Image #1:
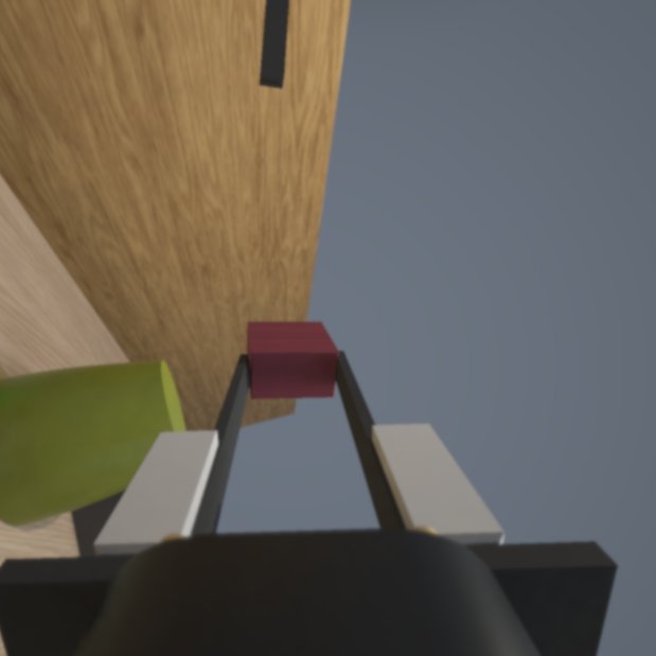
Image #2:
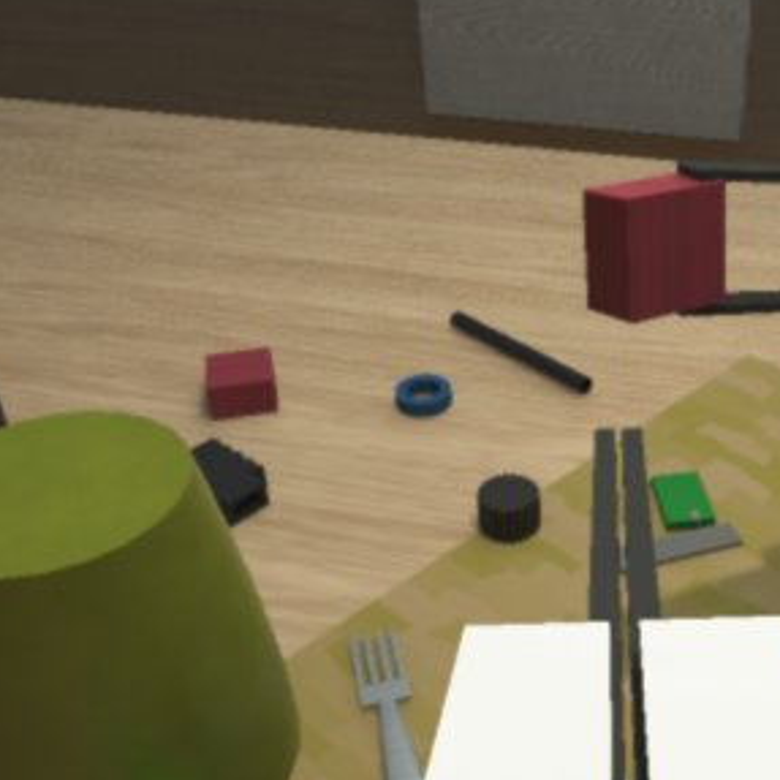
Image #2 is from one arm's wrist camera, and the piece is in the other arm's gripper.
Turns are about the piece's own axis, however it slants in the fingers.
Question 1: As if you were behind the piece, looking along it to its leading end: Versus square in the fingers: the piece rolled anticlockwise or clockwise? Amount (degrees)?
Clockwise, 5°
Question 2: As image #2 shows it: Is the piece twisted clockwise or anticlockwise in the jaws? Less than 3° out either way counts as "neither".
Anticlockwise
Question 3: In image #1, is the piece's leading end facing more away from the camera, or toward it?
Away
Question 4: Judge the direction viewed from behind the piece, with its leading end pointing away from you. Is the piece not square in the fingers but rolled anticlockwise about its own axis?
No
